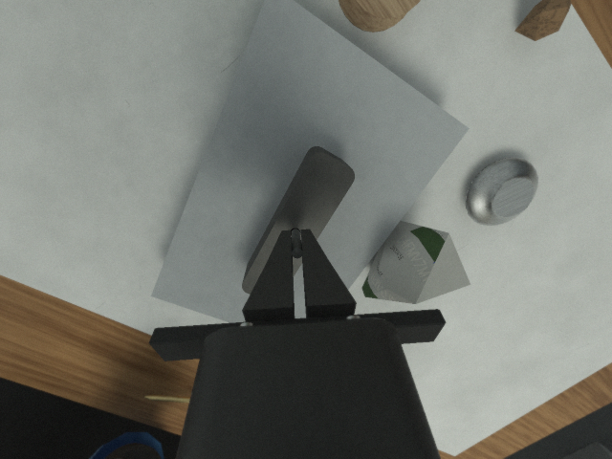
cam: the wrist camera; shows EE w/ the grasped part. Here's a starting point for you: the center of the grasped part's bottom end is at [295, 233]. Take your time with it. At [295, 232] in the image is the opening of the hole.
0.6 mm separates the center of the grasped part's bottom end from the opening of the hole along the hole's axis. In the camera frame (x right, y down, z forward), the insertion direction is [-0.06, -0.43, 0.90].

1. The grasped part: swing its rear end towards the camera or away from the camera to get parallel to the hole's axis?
Away
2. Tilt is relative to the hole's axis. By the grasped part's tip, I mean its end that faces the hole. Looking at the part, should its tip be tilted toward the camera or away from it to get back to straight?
toward
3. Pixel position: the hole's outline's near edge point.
[295, 227]
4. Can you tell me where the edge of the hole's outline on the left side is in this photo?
[290, 232]
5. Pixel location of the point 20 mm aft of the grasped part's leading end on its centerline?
[296, 244]
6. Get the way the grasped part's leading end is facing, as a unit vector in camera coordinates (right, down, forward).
[-0.06, -0.27, 0.96]
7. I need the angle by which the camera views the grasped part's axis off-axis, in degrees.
16.9
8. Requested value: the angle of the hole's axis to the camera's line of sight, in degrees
26.3
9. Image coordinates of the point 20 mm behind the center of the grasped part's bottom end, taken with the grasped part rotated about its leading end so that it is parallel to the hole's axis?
[296, 251]
